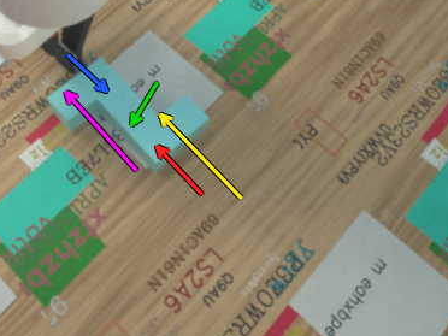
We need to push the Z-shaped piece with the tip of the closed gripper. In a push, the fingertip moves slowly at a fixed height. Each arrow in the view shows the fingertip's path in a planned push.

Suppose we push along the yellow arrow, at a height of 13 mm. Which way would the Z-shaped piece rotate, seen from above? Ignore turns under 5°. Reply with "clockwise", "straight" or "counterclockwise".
counterclockwise
